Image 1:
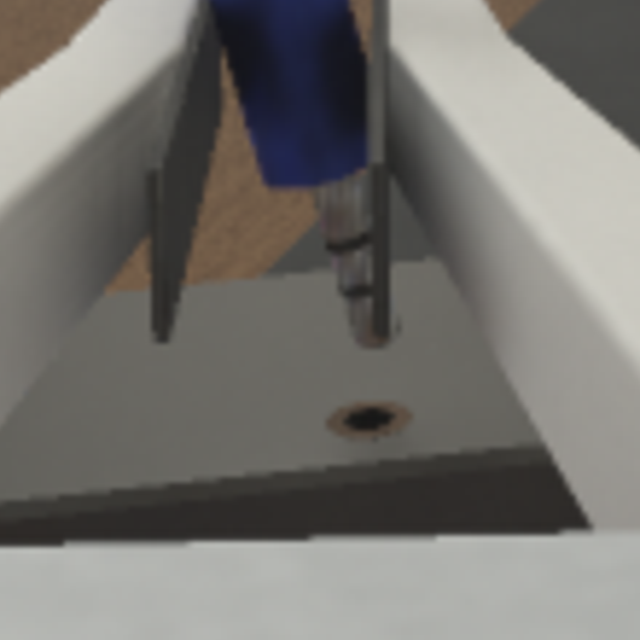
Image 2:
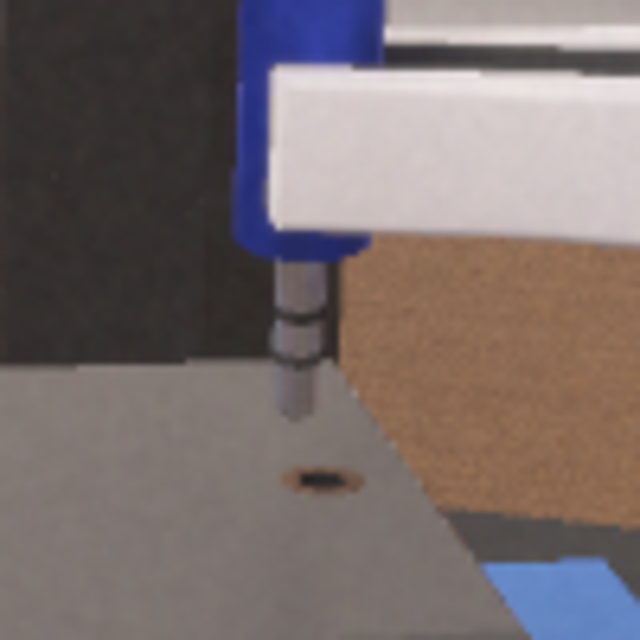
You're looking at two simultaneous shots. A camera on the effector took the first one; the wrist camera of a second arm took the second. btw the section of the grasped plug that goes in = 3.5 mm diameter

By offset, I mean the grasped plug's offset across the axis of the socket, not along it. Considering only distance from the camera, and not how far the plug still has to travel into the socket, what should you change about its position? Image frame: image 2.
Move it closer to the camera

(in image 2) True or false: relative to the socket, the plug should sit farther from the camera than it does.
False

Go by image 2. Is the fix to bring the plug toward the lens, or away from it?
Toward the lens, 0.9 mm.

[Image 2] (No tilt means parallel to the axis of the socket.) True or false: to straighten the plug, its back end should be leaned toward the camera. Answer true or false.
false

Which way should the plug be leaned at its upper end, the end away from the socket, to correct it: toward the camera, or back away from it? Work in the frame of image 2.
Back away from it

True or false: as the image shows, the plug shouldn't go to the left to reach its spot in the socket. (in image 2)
True

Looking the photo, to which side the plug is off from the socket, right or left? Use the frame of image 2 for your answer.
Left

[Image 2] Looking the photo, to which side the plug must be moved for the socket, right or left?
Right
